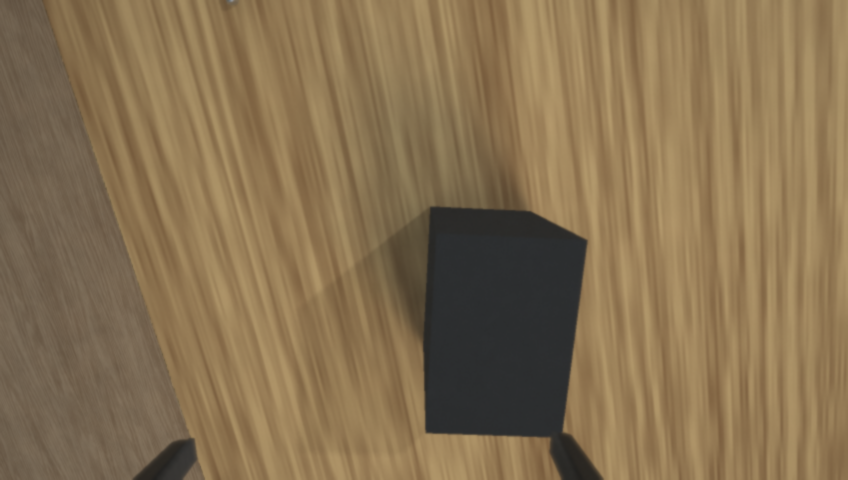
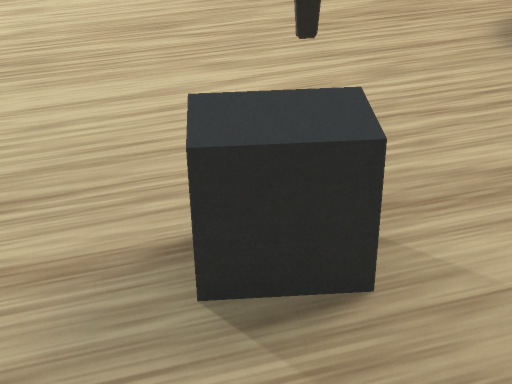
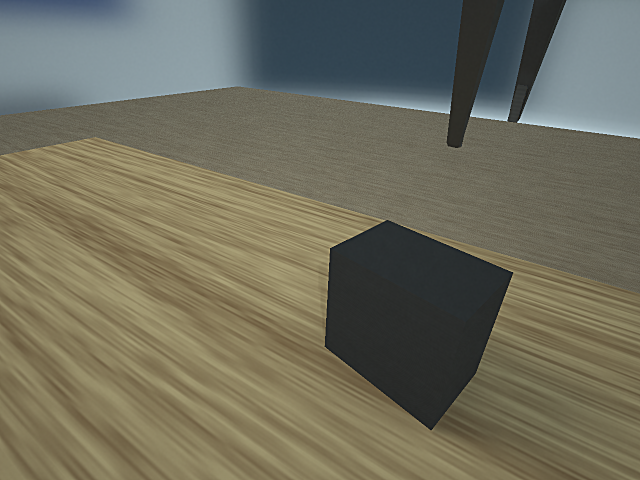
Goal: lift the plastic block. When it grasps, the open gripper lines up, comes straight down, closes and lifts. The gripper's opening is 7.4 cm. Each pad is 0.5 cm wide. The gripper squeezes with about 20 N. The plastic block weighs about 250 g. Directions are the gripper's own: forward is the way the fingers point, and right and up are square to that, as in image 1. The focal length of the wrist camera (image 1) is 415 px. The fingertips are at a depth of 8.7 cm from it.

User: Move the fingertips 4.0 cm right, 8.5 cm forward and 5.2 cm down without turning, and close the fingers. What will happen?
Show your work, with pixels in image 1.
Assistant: Open fingertips: [405, 415] and [574, 412]
Their height above the table: 4.7 cm
Way in: clear.
Between the pads: nothing. They close 0.5 cm to the side of it.
Answer: The fingers miss it, and close on air.

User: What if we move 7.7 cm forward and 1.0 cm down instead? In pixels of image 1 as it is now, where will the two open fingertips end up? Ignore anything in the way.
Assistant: [301, 335] and [488, 332]
